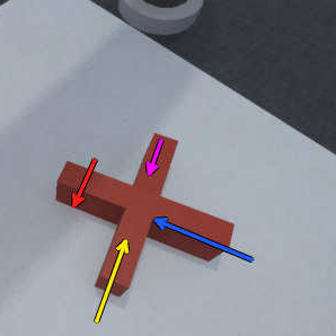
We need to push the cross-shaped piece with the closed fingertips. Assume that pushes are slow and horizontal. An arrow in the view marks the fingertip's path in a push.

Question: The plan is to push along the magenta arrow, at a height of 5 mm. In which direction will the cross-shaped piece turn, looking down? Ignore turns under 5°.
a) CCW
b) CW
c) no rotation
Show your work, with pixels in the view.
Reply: The push goes from [161, 140] to [149, 173].
In the view, it goes mostly down.
The center of mass is at [137, 211]. Projected to the push's height, it's at [134, 217].
The push's line passes through the center of mass.
Pushing down, through the center of mass, slides it with almost no turn.
Answer: c
